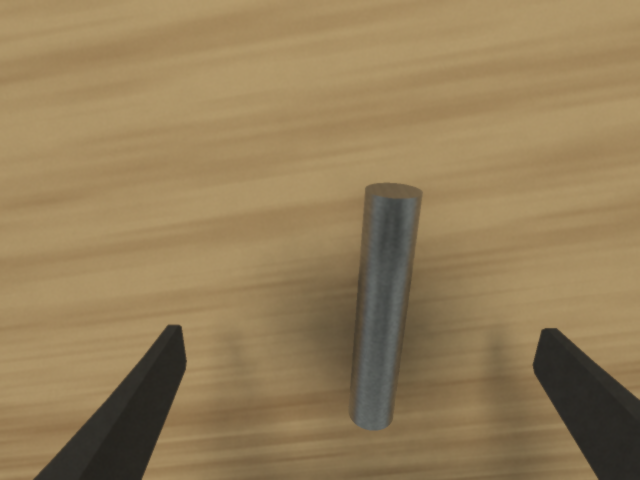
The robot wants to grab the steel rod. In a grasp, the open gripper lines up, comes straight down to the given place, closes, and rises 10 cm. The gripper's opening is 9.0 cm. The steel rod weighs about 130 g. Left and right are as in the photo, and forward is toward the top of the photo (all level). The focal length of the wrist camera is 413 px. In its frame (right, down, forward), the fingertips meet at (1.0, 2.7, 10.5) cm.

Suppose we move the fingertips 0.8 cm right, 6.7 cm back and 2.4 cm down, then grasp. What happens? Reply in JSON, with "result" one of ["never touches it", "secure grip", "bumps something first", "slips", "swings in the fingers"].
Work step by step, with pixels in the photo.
Open fingertips: (249, 452) and (491, 455)
Their height above the table: 1.1 cm
Way in: clear.
Between the pads: nothing. They close 1.0 cm to the side of it.
Answer: {"result": "never touches it"}

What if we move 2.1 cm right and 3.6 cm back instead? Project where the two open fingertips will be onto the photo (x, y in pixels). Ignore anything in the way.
(272, 447) and (583, 450)

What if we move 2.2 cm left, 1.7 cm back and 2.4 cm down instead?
(145, 340) and (423, 343)
